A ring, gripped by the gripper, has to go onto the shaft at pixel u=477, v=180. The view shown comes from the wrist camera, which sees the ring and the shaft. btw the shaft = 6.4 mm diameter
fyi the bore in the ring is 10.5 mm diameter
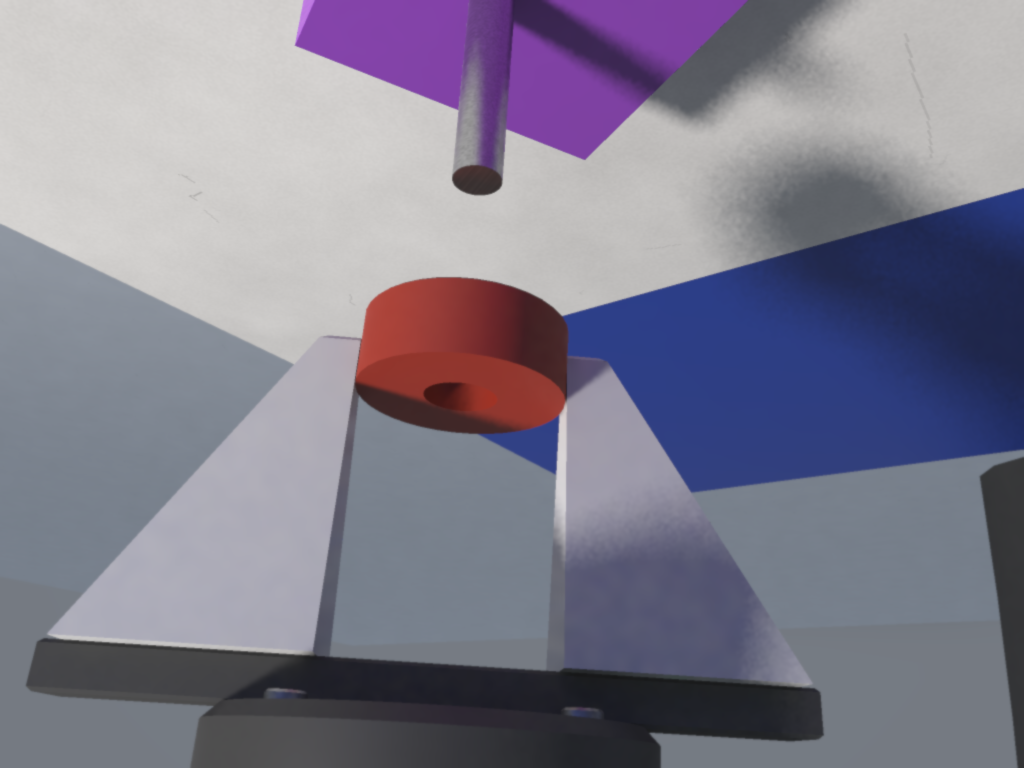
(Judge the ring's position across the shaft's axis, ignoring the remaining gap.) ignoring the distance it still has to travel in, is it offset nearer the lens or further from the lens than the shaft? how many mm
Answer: further from the lens, 23 mm

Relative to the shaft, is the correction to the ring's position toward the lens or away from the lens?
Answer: Toward the lens
